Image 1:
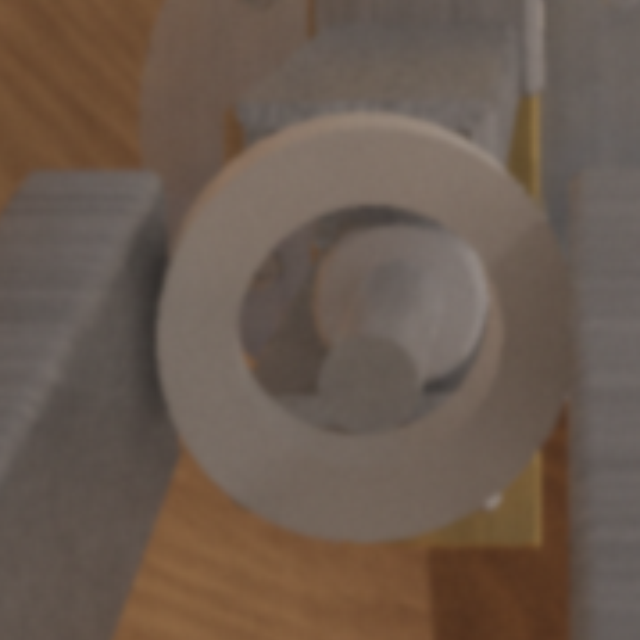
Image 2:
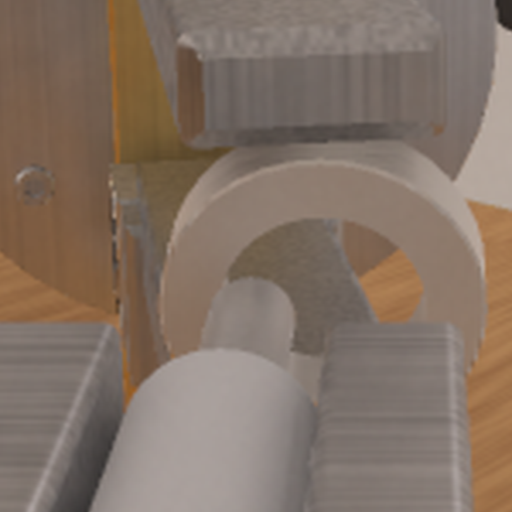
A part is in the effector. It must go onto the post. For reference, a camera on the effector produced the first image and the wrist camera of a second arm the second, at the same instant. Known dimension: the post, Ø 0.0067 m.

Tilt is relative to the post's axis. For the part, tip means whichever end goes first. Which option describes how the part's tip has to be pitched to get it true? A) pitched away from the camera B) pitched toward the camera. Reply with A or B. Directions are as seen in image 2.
B
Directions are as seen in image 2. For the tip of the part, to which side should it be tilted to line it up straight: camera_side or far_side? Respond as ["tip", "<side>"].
["tip", "camera_side"]
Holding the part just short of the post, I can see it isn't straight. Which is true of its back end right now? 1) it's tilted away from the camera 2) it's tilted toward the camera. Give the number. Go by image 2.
2
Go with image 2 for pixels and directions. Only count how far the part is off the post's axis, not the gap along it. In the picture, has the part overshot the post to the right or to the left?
It has overshot to the right.
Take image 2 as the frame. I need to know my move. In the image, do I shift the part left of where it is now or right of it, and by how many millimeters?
Left of it, 5 mm
